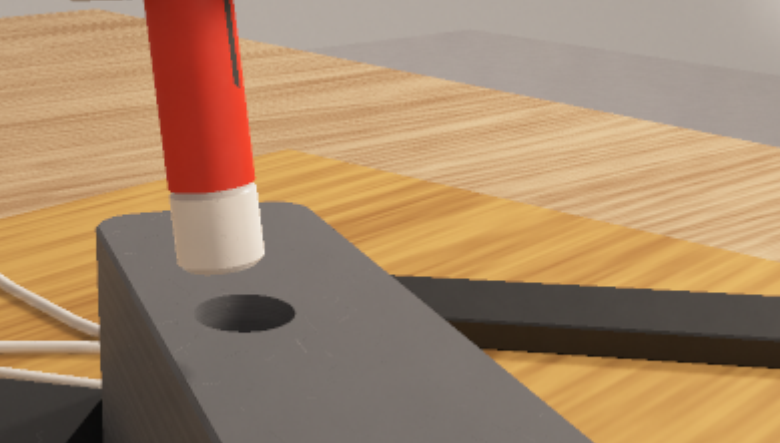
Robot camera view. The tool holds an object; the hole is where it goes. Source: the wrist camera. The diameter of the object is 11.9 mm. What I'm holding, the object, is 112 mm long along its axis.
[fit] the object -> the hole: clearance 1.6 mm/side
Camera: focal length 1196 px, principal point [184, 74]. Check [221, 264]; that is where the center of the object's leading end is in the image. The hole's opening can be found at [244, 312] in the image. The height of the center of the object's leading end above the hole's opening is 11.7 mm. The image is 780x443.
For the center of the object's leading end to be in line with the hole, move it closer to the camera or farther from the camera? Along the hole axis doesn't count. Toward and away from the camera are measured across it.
Farther
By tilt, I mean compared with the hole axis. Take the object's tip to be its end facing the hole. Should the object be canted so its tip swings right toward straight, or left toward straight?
Left
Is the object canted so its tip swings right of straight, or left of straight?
Right
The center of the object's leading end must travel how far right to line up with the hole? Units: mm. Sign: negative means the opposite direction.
3.0
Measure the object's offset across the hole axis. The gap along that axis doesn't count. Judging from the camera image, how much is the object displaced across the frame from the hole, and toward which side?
3.0 mm toward the left
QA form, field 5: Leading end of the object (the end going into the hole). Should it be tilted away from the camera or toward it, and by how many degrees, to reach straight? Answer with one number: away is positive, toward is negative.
4°
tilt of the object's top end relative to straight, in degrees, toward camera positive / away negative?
-4°
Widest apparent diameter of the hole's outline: 102 px
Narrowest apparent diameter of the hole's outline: 38 px
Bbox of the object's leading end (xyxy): [186, 254, 257, 275]
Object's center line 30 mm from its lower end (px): [194, 45]
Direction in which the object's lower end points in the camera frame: [0.13, 0.99, 0.10]
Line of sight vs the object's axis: 75 degrees
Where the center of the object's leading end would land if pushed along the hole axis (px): [223, 346]
